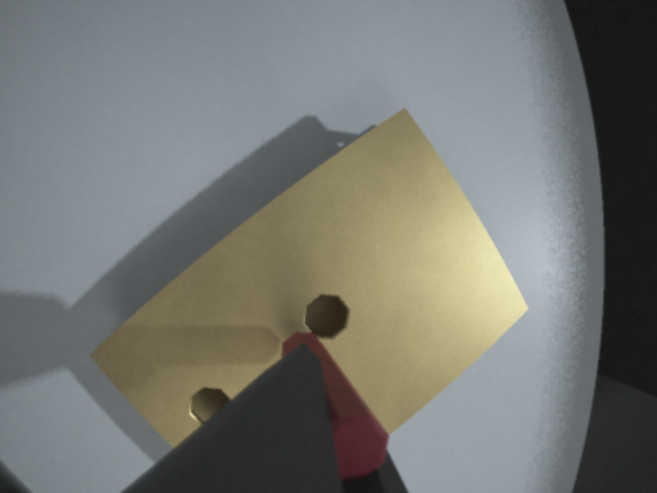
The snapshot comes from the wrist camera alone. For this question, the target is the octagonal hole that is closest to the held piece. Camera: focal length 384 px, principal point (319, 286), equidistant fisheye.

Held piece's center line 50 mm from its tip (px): (336, 421)

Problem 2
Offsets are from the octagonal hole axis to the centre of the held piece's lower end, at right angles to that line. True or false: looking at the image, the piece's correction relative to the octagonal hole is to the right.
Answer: True
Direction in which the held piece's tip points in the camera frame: [-0.18, -0.12, 0.98]
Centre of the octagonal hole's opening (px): (326, 316)
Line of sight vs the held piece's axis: 18°
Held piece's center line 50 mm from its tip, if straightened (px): (336, 421)

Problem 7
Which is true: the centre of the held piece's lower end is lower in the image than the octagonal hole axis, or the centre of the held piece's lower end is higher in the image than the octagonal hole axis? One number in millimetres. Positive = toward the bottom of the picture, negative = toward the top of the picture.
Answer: 9.1

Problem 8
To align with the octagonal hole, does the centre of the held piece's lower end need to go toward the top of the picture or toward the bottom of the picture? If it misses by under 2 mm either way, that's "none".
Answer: Up
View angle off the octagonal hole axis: 16°
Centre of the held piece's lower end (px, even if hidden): (302, 351)
